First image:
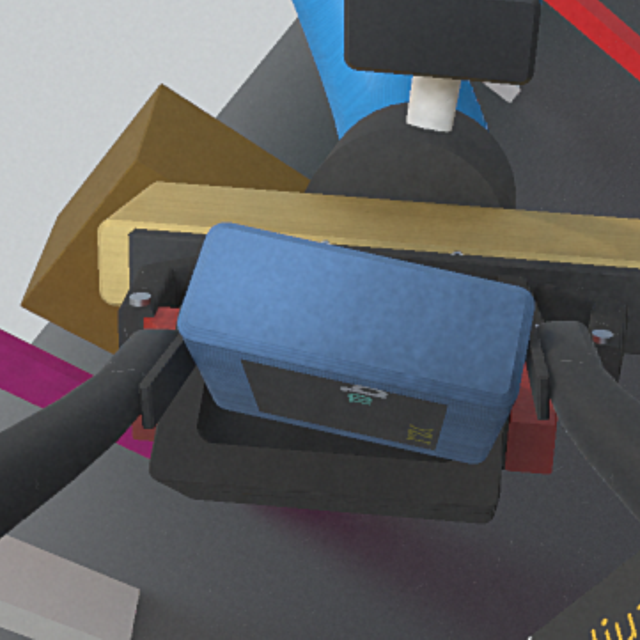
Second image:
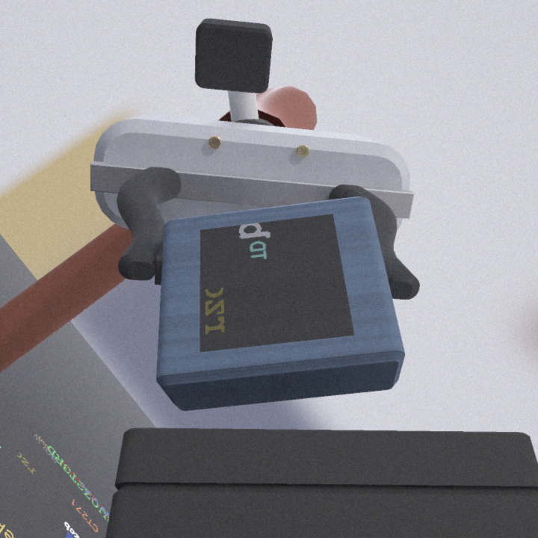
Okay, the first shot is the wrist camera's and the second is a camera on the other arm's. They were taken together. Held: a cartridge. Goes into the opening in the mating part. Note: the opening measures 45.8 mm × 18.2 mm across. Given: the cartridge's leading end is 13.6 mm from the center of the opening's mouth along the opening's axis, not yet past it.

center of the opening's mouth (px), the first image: (334, 399)
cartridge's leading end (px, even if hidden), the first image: (360, 387)
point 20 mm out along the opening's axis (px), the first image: (319, 372)
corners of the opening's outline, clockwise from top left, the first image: (212, 338), (469, 359), (461, 464), (193, 441)
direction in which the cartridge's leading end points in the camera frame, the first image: [-0.09, 0.42, 0.90]
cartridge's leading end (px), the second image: (282, 387)
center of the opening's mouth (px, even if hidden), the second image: (318, 462)
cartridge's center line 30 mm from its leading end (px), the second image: (271, 255)
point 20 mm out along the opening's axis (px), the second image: (313, 356)
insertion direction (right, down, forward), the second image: [-0.01, 0.80, -0.60]
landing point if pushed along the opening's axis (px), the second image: (283, 463)
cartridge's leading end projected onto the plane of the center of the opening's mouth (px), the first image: (367, 405)

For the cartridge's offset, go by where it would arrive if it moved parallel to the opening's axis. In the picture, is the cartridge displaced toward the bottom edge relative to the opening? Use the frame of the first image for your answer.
Yes

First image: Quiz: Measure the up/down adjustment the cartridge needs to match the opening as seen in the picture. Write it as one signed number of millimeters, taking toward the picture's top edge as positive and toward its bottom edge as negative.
+0.9 mm

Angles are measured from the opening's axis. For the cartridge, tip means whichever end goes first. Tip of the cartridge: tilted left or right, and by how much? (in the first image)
Left by 5°

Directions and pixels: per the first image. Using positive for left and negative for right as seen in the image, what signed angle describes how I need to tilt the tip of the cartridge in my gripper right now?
-5°

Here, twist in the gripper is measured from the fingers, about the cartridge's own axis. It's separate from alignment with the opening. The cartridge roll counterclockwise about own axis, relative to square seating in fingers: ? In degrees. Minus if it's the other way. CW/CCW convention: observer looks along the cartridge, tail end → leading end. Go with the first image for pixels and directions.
-13

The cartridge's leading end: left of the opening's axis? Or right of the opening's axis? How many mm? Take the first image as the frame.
right, 5.8 mm

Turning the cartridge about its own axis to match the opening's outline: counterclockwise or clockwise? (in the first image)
counterclockwise

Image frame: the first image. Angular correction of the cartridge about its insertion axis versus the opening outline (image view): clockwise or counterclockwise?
counterclockwise

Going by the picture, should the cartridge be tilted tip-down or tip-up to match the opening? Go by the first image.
tip-up

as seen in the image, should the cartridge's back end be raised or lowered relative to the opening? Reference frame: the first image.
it should be lowered.
